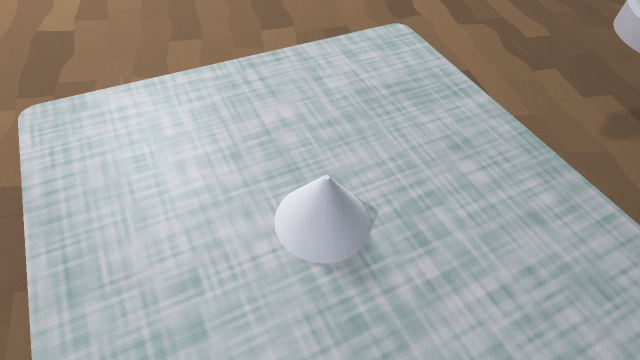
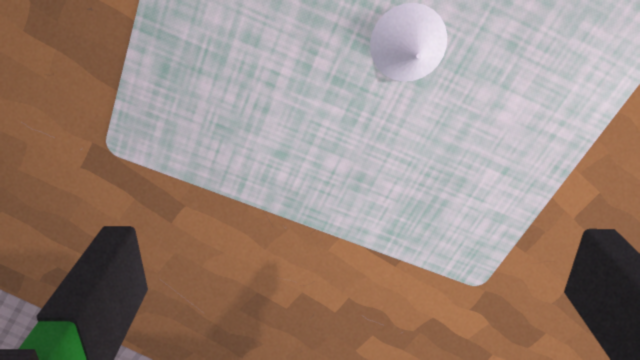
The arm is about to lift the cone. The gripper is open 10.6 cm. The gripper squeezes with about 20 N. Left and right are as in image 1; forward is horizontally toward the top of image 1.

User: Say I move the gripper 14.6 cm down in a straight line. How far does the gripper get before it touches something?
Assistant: All the way
